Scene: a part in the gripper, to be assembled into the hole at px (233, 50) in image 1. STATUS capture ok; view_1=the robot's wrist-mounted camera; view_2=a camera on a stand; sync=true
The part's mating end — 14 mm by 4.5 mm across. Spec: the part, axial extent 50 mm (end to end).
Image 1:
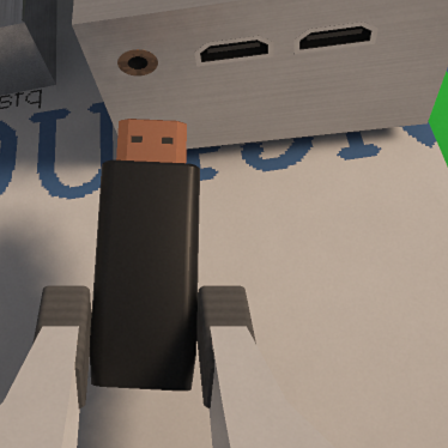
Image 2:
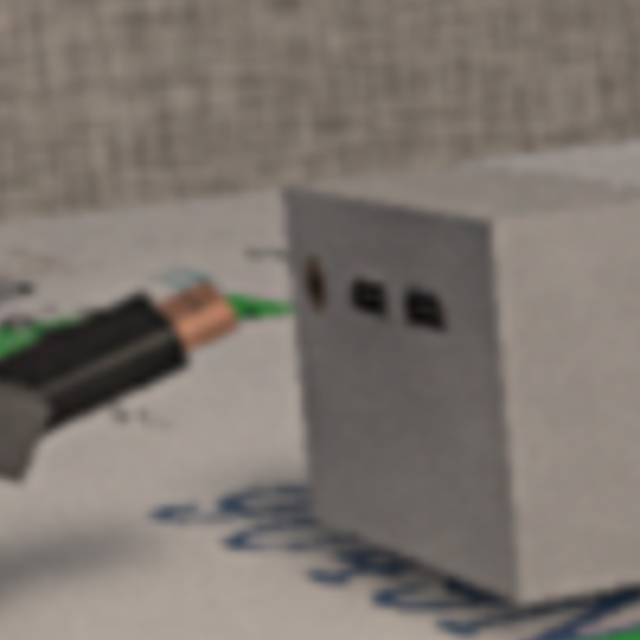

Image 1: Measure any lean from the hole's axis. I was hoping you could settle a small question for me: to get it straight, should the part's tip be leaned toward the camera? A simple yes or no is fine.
No
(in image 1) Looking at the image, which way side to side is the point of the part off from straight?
Right
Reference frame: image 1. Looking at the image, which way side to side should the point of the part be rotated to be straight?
Left
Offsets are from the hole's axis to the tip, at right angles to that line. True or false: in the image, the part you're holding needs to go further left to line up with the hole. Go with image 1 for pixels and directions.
False
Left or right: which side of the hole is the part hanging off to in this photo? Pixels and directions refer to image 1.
left
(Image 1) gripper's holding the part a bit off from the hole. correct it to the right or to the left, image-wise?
to the right
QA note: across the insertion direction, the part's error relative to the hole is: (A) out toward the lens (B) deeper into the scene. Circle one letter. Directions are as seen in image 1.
B
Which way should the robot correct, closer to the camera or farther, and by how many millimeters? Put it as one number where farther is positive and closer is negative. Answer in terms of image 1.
-1.7 mm
